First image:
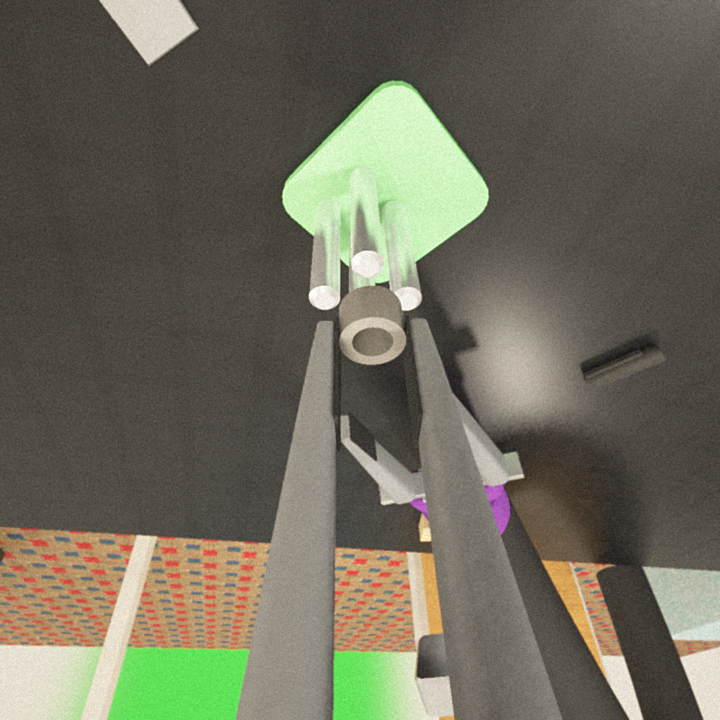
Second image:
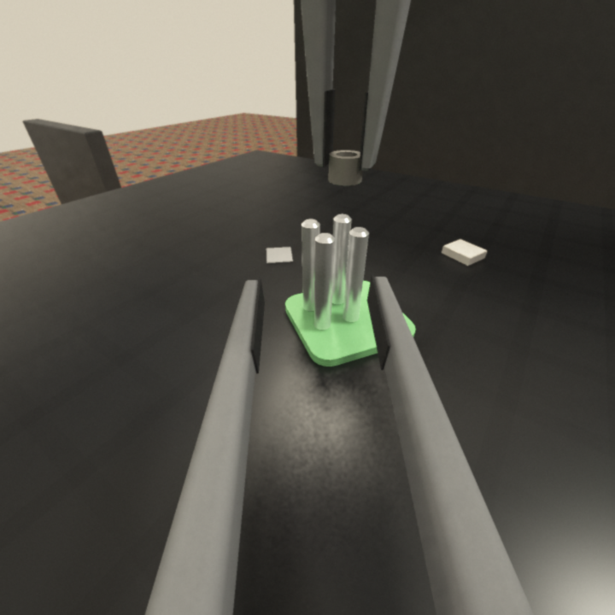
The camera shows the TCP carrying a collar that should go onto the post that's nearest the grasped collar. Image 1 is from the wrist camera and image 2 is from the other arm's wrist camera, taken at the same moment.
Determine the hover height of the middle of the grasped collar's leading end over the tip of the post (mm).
21 mm
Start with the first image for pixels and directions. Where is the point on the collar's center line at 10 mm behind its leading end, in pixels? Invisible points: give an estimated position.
(372, 332)
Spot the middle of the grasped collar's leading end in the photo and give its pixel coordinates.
(370, 309)
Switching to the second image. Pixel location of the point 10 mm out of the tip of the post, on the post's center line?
(343, 200)
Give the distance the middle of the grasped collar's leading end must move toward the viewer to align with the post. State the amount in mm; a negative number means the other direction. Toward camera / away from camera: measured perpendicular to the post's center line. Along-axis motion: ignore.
0
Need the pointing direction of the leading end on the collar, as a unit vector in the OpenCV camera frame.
[0.00, 0.79, 0.61]
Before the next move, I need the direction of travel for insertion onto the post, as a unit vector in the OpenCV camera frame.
[0.00, 0.79, 0.61]
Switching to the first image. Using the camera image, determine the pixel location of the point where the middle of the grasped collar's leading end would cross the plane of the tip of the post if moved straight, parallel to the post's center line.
(368, 267)
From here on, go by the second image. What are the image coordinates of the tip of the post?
(342, 216)
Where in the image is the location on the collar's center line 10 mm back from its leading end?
(346, 161)
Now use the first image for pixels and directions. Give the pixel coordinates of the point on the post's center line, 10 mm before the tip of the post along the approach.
(369, 286)
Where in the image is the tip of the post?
(368, 267)
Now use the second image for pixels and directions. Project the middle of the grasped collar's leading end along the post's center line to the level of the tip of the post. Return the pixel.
(342, 216)
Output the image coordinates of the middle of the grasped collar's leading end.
(345, 180)
